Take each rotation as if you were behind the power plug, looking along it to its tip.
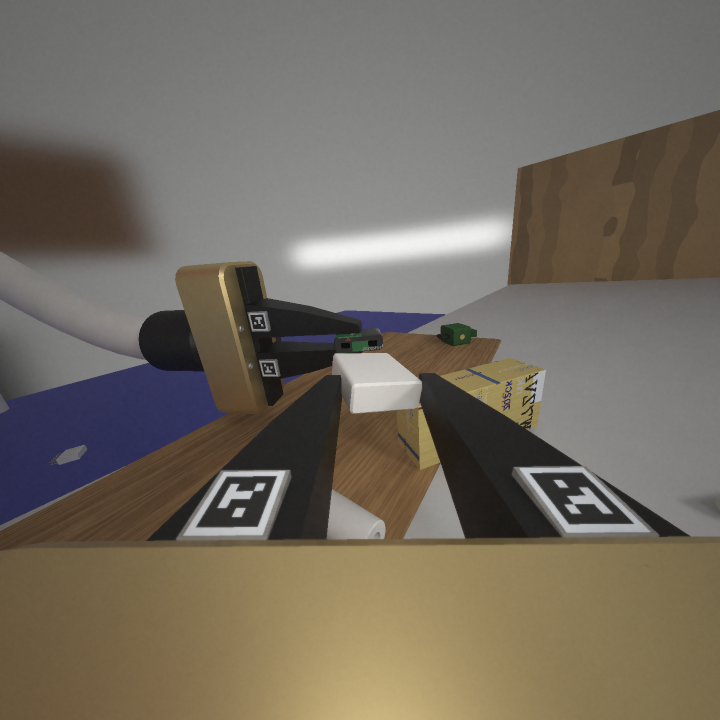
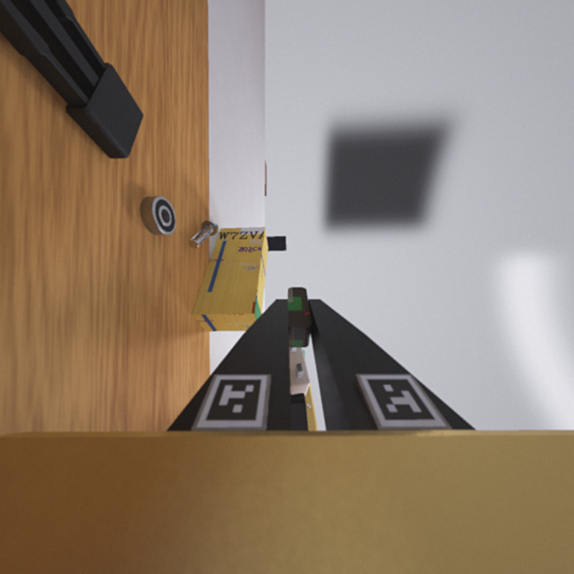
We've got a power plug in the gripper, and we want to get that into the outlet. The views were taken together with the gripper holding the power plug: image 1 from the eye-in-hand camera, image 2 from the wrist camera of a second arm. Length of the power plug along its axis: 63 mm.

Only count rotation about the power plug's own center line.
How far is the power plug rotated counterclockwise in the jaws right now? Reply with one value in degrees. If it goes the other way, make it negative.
-7
